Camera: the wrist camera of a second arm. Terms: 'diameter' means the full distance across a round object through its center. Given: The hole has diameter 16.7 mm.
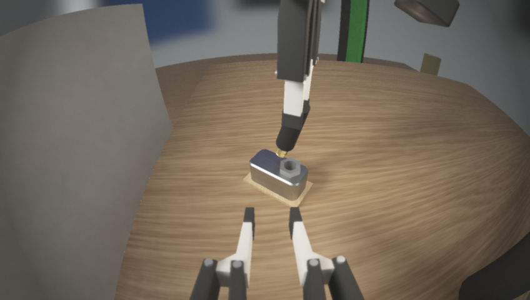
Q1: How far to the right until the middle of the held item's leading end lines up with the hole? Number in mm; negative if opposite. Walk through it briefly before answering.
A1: Tip at (281, 152), hole at (290, 165)
Gap along the axis ≈ 2.7 mm
Pushed straight in, it lands at (281, 154)
Its miss has a component of 9.6 px to the left
Scale that way ≈ 0.77 px/mm
Offset = 9.6 / 0.77 = 12.5 mm
Answer: 12.5

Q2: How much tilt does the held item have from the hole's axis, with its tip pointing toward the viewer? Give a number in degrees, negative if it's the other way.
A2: -17

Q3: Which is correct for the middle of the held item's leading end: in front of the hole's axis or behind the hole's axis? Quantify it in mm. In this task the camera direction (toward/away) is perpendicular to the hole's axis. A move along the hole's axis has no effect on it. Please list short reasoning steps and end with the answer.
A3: Tip at (281, 152), hole at (290, 165)
Gap along the axis ≈ 2.7 mm
Pushed straight in, it lands at (281, 154)
Its miss has a component of 10.9 px away from the viewer
Scale that way ≈ 0.53 px/mm
Offset = 10.9 / 0.53 = 20.6 mm
Answer: 20.6 mm behind

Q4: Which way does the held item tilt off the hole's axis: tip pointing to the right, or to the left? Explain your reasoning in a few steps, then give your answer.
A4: Tip at (281, 152)
50 mm back along its center line: (290, 129)
If it were straight, that would be at (282, 120)
The difference has a component of 8.9 px to the right
At about 0.88 px/mm, that's 8.9 / 0.88 = 10.1 mm
Its rear end leans asin(10.1 / 50) = 12° that way, so its tip points to the left
Answer: Left
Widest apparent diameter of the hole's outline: 13 px
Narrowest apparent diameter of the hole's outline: 9 px
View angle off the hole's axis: 45 deg
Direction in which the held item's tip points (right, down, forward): [-0.14, 0.52, 0.84]
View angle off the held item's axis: 33 deg
